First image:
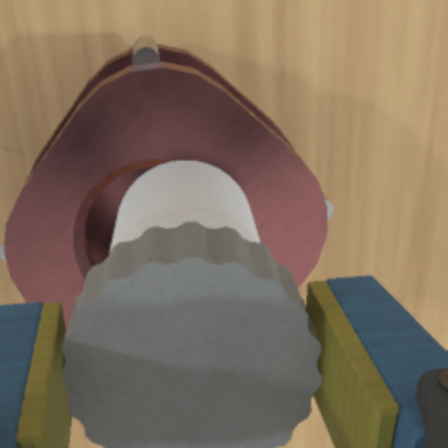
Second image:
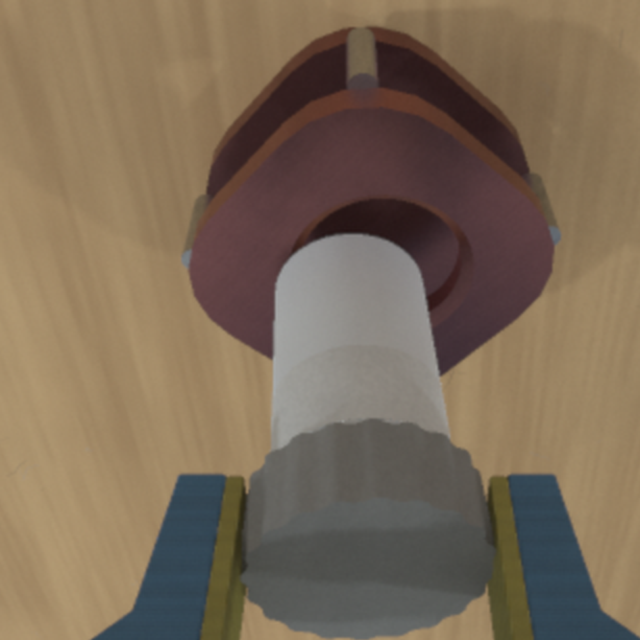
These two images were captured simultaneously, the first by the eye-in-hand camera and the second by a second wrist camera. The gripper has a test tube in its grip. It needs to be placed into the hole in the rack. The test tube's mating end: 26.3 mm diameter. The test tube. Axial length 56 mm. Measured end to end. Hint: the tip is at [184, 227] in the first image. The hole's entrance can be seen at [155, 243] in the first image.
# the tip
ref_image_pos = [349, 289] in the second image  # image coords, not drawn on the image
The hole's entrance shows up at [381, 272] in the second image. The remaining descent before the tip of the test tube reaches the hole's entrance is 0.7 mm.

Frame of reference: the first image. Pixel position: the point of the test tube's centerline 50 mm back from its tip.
[188, 356]

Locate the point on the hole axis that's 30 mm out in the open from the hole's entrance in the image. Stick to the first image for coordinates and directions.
[159, 313]

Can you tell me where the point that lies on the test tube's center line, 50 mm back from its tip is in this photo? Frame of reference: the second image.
[367, 535]

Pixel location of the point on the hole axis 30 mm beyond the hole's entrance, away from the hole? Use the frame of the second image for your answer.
[388, 398]

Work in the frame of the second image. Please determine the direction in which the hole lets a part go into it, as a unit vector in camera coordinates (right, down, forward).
[-0.02, -0.61, 0.79]

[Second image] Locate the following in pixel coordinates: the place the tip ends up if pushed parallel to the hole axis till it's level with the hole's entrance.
[349, 287]

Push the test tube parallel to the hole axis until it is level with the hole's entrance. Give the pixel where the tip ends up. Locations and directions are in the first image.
[183, 226]

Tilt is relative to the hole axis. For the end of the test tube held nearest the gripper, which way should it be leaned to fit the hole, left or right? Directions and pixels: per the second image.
left

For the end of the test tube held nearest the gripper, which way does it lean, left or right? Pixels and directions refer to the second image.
right

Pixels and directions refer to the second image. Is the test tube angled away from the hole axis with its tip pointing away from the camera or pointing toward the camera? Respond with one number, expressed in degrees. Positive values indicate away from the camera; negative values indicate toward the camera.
-1

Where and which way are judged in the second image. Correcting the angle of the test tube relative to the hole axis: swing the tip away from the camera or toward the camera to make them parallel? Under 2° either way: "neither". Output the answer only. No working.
neither

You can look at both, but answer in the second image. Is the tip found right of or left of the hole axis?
Left

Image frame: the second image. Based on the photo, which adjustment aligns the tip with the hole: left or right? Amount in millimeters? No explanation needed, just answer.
Right, 5.8 mm

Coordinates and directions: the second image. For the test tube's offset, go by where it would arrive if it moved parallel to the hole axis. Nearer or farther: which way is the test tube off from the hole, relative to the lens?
Farther

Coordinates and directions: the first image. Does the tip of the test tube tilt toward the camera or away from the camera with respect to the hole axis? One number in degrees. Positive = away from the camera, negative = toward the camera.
1

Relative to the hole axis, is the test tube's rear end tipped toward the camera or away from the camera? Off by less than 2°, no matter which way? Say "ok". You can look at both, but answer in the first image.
ok
